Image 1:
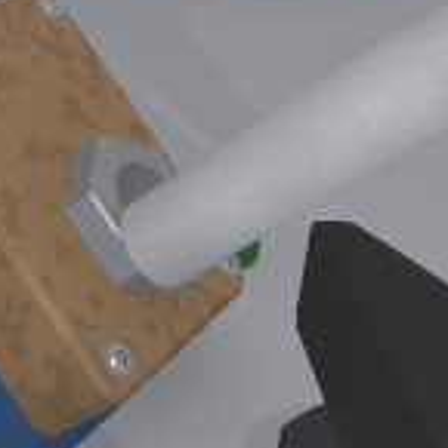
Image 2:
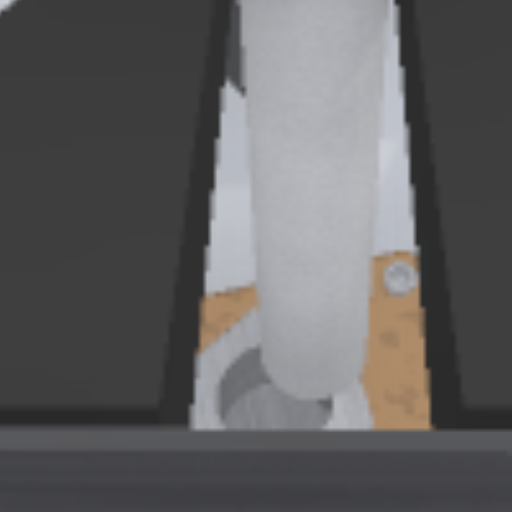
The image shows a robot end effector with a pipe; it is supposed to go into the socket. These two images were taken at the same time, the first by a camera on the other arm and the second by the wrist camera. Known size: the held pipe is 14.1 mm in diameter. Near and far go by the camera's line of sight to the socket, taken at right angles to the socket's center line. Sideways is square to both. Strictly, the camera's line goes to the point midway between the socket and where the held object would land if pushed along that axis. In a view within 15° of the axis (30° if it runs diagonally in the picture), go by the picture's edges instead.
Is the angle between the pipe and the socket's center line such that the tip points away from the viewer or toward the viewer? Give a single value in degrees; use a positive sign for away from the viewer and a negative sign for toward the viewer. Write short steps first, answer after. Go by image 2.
If it were straight, the pipe would be seen about 27° from end-on
It's seen about 27° from end-on
Its back end leans 27 - 27 = 0°
Final answer: 0
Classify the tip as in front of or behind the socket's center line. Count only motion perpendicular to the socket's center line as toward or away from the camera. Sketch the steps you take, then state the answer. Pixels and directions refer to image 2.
Image 2: tip at x=313, y=349, socket at x=274, y=397
Image 1: tip at x=154, y=245, socket at x=151, y=206
Let g be the gap along the axis, d the offset away from image 2's camera, and s the offset to the right in image 2
s ≈ 5.2 mm
In image 2 it looks 5.7 mm out along the axis: 0.42 g + 0.91 d - 0.03 s = 5.7
In image 1 it looks -2.9 mm out along the axis: 0.84 g - 0.11 d - 0.53 s = -2.9
Solving: g = 0.6 mm, d = 6.1 mm
Final answer: Behind
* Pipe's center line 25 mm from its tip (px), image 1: x=282, y=166
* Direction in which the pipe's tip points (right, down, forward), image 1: [-0.61, 0.40, 0.69]
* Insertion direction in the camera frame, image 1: [-0.60, 0.40, 0.69]
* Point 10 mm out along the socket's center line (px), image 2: x=273, y=361
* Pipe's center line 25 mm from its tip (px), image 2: x=313, y=248
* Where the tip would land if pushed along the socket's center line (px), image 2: x=313, y=351
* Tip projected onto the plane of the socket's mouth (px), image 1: x=151, y=247
